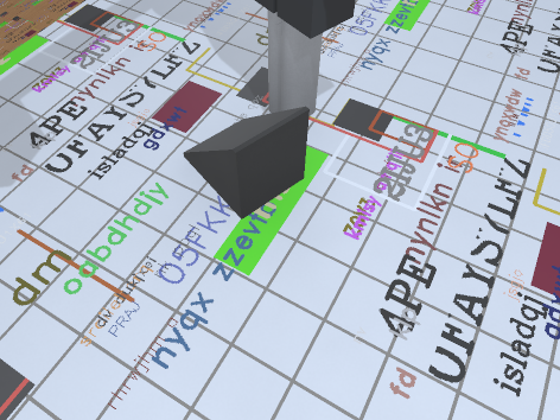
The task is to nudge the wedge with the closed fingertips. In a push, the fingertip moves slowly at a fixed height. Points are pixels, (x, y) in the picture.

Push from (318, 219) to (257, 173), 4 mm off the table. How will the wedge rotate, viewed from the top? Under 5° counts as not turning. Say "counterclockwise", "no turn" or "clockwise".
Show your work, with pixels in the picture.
In the picture, it goes mostly left.
The center of mass is at (250, 154). Projected to the push's height, it's at (251, 169).
The push's line passes through the center of mass.
Pushing left, through the center of mass, slides it with almost no turn.
Answer: no turn
